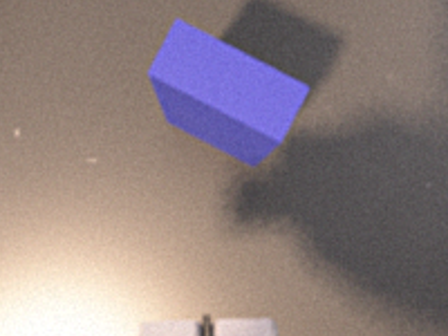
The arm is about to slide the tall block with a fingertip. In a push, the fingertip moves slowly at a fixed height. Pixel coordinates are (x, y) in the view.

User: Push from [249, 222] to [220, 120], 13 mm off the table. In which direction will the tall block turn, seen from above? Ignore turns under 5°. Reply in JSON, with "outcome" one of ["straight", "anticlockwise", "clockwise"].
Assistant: {"outcome": "anticlockwise"}
